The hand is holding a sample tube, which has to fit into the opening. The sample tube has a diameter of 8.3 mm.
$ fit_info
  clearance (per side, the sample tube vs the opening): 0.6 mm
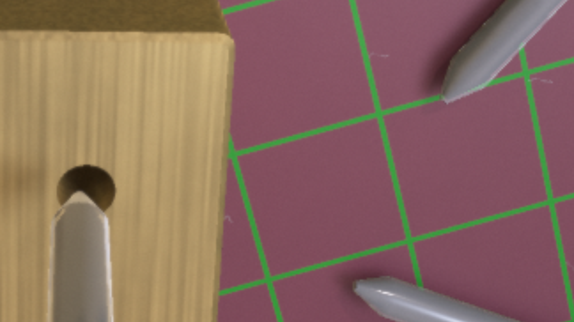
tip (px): (79, 197)
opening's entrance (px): (86, 191)
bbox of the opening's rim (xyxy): [56, 164, 115, 217]
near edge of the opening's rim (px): (85, 164)
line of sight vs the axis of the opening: 32°
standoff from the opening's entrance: 9 mm
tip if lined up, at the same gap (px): (87, 221)
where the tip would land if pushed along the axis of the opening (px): (79, 167)
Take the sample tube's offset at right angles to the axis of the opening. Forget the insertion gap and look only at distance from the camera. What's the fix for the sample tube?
Move it away from the camera.
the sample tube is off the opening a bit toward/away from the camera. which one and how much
toward, 4 mm
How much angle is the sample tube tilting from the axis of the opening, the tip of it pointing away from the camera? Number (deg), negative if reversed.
-1
